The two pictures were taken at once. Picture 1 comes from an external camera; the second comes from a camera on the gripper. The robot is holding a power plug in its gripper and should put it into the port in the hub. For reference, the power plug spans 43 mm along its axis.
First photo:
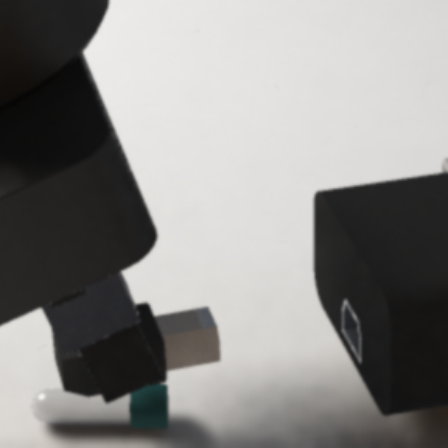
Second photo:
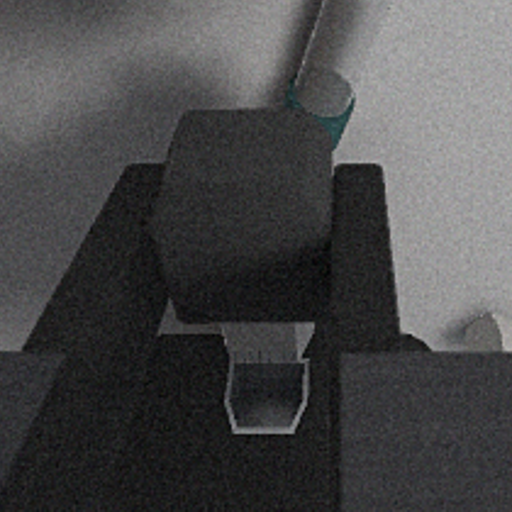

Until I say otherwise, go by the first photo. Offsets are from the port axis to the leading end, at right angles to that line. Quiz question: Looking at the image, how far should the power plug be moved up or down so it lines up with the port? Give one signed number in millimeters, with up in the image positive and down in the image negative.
-5.1 mm
